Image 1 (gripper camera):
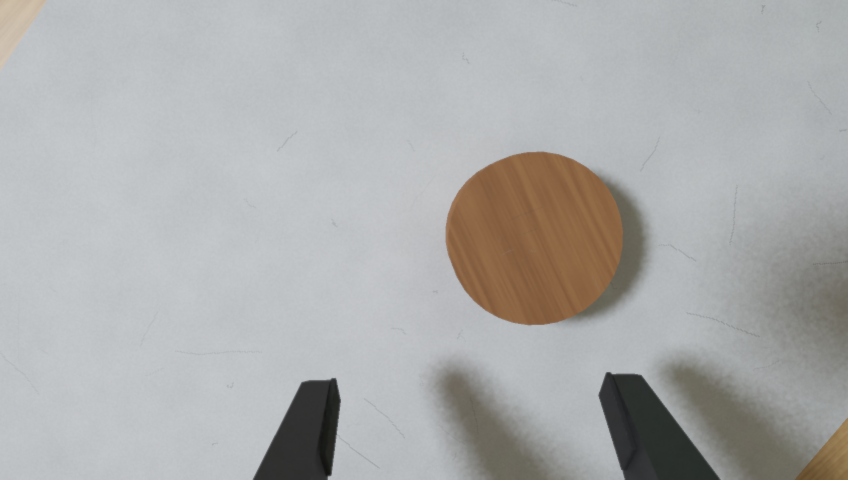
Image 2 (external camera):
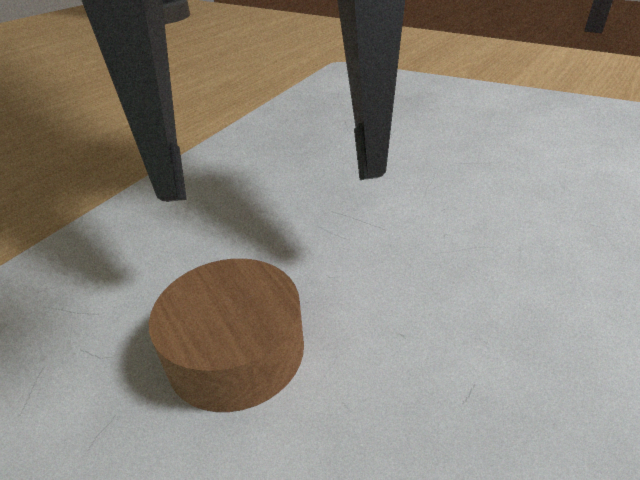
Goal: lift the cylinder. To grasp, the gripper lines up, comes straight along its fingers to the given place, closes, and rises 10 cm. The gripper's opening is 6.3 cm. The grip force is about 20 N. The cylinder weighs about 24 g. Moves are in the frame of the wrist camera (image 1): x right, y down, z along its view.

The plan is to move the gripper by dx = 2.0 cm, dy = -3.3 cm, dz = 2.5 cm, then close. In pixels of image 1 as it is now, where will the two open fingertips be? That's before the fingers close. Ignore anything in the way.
(423, 250) and (641, 245)

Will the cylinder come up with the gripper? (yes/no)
yes
